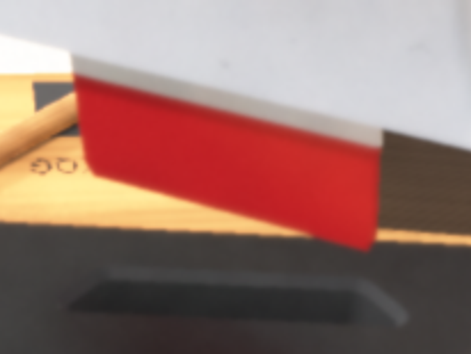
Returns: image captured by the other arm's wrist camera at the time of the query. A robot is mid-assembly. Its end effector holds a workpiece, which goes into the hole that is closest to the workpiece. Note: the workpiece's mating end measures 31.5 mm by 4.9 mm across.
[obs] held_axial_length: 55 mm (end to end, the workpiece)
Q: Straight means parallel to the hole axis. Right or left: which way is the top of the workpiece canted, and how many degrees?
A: Left, 5.1 degrees
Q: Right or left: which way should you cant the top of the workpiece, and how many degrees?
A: Right, 5.1 degrees
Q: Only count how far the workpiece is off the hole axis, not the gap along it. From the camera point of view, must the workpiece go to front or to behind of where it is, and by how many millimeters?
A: To front, 5 mm
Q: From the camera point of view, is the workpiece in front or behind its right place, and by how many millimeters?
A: Behind, 5 mm
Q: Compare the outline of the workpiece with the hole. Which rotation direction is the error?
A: Clockwise
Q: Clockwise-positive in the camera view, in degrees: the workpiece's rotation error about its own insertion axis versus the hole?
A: 27.7°
